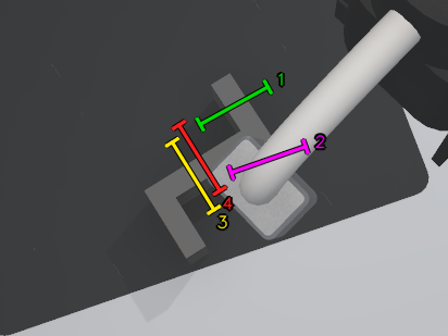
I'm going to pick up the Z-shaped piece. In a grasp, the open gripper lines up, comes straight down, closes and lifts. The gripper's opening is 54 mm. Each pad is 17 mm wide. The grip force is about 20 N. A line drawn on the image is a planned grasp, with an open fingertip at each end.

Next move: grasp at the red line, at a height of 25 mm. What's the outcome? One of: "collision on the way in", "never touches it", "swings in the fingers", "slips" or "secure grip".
secure grip
